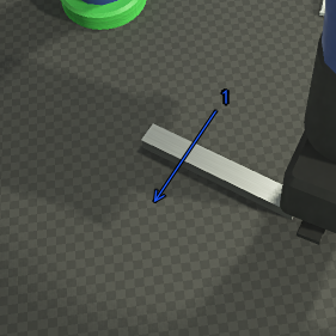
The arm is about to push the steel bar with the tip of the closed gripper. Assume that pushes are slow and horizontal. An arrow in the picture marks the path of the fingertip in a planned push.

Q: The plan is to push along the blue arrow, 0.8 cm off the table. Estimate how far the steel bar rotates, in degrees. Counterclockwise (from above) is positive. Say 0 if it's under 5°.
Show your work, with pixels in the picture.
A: The push goes from (215, 111) to (154, 200).
In the picture, it goes mostly down.
The center of mass is at (220, 170).
The push's line passes left of the center of mass.
Pushing down, left of the center of mass, turns it counterclockwise.
Answer: 45
